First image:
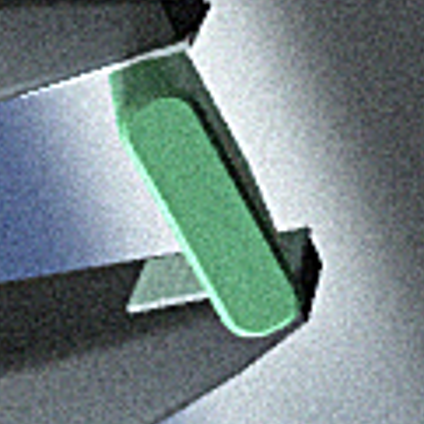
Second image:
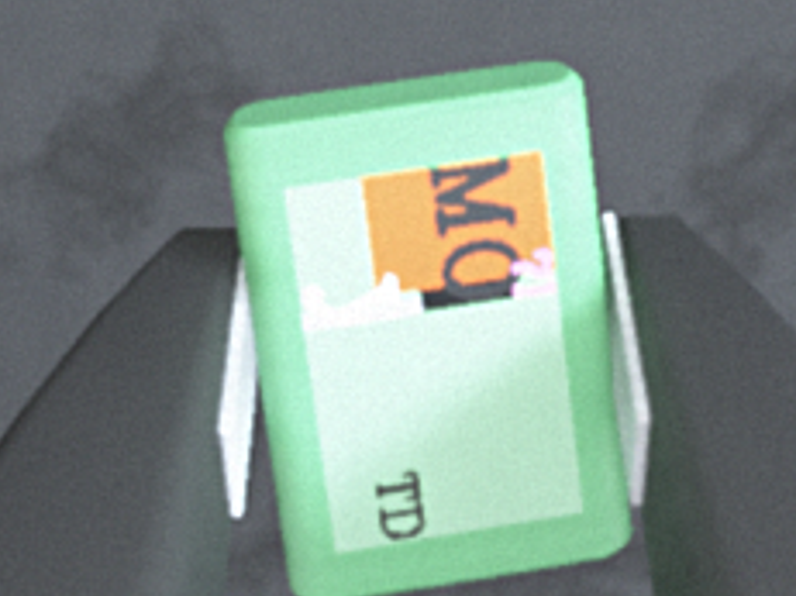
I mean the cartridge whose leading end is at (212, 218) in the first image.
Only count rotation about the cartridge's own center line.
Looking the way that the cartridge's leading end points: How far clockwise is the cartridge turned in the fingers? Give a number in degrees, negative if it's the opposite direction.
4

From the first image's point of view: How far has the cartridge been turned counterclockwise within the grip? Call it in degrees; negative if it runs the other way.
4

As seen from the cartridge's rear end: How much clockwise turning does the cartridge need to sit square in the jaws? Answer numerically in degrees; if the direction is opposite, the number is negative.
-4

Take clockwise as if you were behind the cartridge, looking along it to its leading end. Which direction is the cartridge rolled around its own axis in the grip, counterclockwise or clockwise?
Clockwise

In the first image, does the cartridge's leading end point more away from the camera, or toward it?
Toward
